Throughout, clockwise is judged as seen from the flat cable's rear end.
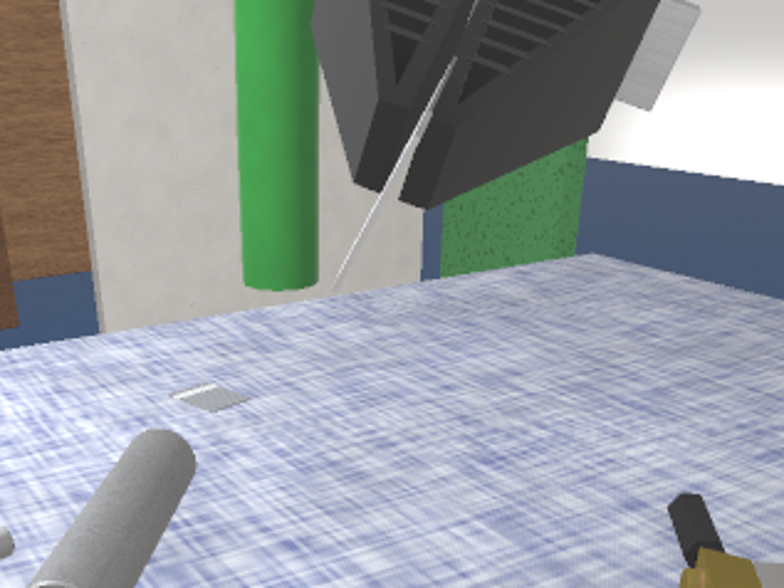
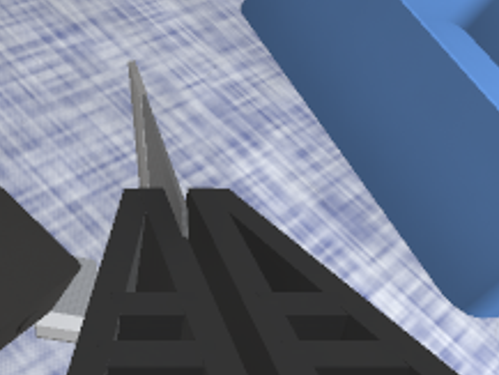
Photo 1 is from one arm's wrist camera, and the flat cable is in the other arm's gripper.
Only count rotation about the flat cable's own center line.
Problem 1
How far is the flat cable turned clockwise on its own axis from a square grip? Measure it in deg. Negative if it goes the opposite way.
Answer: -10

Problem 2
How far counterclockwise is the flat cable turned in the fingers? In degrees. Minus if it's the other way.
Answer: +10
